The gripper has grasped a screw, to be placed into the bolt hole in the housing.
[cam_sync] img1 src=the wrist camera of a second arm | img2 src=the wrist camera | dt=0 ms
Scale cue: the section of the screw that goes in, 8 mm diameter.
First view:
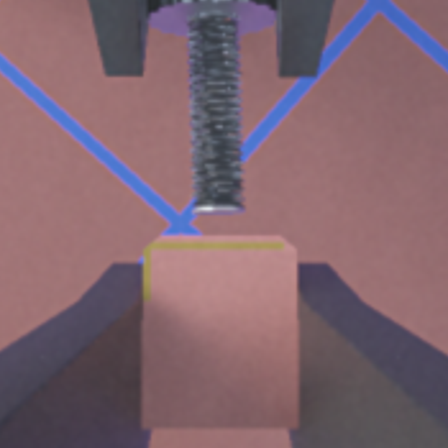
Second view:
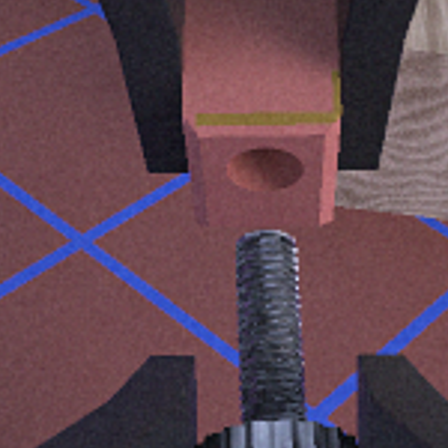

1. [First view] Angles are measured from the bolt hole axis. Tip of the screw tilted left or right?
Right

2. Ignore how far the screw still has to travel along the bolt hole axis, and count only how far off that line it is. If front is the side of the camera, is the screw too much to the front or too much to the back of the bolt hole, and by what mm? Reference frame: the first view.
Too much to the back, 9.9 mm.

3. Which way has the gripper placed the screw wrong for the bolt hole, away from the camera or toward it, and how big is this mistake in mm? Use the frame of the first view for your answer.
Away from the camera, 9.9 mm.
